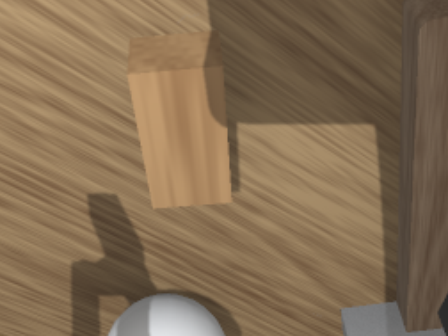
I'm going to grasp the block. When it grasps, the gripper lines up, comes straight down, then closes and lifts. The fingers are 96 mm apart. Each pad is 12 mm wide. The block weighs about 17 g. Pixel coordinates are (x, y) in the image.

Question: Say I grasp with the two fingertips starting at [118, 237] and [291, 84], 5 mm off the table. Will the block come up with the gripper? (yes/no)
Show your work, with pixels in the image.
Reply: Way in: clear.
The fingers overlap it by 13 mm from their tips.
They meet a corner or a slope.
That's too steep for friction to hold.
Answer: no
